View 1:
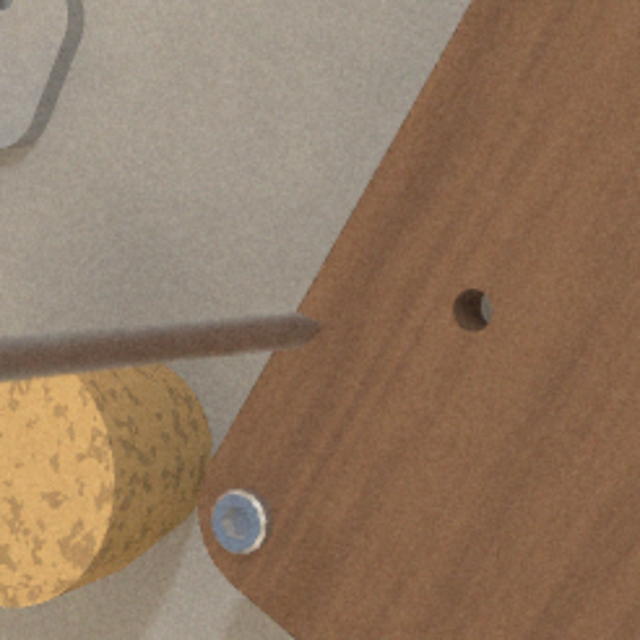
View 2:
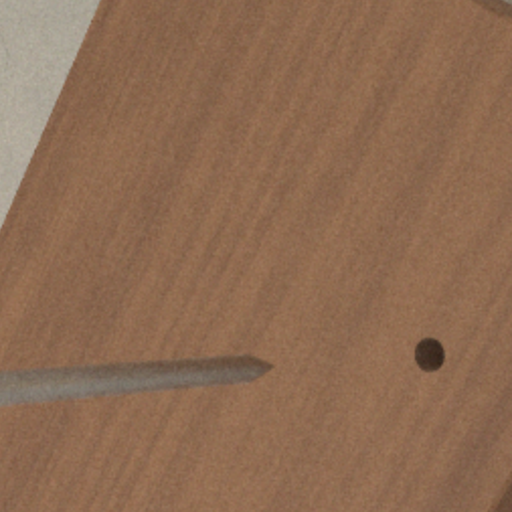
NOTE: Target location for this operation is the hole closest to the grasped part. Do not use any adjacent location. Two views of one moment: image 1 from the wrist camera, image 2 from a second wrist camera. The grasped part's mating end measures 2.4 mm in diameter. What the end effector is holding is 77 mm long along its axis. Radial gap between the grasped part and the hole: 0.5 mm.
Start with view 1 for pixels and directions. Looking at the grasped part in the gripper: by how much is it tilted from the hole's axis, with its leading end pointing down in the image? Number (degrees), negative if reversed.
0
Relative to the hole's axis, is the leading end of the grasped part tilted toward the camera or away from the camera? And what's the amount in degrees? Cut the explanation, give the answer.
1° toward
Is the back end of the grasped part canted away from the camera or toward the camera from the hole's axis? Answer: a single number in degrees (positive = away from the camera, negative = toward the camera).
+1
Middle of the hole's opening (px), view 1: [472, 310]
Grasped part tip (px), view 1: [322, 327]
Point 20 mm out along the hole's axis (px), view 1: [356, 323]
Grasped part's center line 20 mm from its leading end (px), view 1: [154, 343]
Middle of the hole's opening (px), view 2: [429, 354]
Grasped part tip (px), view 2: [272, 366]
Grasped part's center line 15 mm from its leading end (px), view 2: [157, 375]
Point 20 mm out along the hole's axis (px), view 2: [308, 363]
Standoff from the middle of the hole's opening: 25.1 mm
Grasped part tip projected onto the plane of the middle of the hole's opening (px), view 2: [429, 355]
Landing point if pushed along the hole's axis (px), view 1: [472, 310]
